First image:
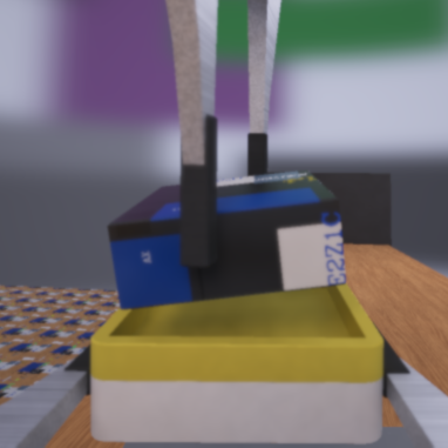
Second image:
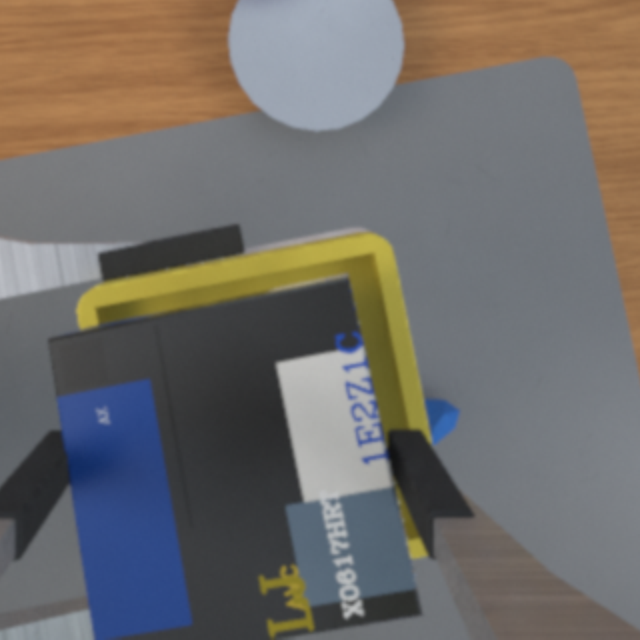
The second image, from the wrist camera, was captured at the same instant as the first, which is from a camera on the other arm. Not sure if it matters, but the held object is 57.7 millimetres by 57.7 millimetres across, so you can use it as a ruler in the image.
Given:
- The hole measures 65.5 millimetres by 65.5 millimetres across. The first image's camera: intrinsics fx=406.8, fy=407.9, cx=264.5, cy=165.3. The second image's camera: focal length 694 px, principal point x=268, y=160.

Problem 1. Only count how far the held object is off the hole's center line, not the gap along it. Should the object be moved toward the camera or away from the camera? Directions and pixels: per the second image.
away from the camera
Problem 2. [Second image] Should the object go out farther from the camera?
Yes
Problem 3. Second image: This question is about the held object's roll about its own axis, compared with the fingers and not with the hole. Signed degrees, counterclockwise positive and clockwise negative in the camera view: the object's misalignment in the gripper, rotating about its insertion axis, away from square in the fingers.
12°
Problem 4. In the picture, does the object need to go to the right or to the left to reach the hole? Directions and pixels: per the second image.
It needs to go to the right.
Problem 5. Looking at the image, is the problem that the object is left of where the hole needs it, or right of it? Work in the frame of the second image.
It's left of it.
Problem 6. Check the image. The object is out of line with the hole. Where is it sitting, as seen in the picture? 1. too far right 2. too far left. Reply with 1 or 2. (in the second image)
2
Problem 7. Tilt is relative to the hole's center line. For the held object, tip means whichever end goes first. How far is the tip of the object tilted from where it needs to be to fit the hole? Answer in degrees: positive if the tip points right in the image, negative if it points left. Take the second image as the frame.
+7°
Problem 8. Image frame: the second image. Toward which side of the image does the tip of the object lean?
Right
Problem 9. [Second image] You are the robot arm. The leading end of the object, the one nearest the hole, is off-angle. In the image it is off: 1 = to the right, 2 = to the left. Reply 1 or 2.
1
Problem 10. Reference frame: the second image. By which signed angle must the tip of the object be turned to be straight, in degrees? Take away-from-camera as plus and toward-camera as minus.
-5°
